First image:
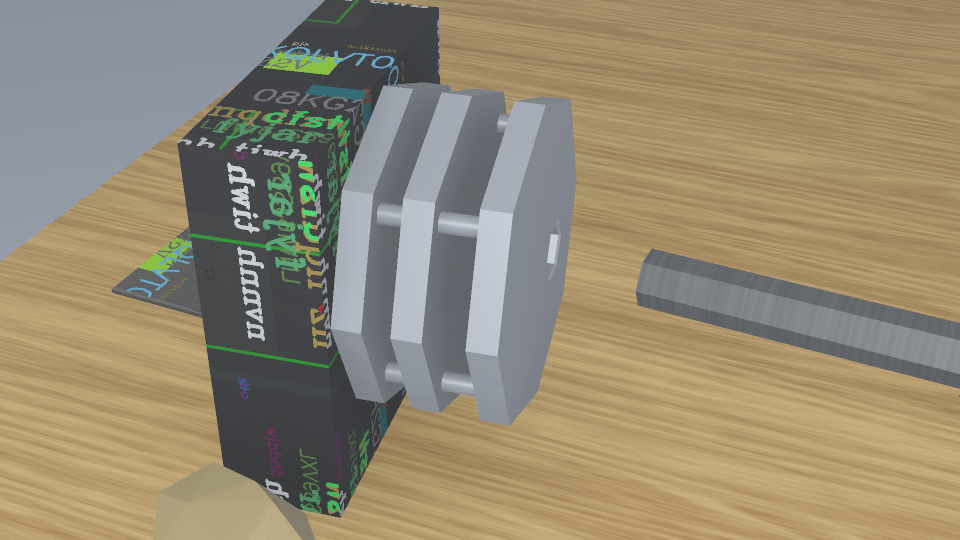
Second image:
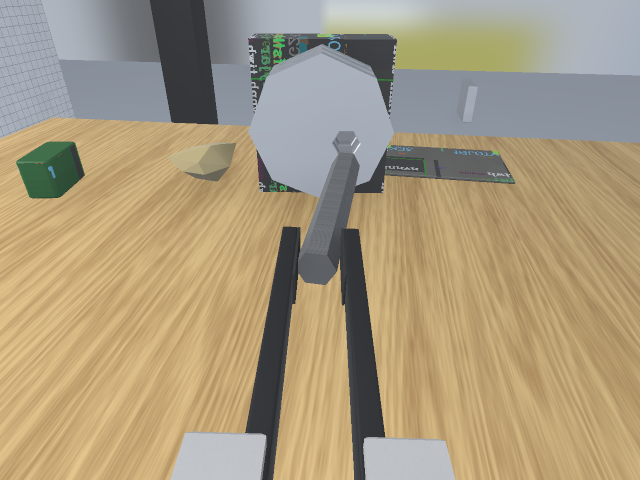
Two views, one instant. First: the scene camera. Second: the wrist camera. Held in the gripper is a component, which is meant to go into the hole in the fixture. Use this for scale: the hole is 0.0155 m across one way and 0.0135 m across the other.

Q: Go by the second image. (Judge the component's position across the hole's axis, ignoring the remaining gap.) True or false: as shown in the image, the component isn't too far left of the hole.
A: False
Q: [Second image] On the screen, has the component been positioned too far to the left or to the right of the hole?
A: It has been positioned too far to the left.
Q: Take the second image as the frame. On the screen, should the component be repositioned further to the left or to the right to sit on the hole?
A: It should be repositioned further to the right.
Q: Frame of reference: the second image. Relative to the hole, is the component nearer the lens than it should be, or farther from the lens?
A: Farther
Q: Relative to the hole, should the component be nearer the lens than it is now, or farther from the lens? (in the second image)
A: Nearer
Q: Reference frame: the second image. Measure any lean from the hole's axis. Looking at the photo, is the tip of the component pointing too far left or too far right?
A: It's pointing too far right.
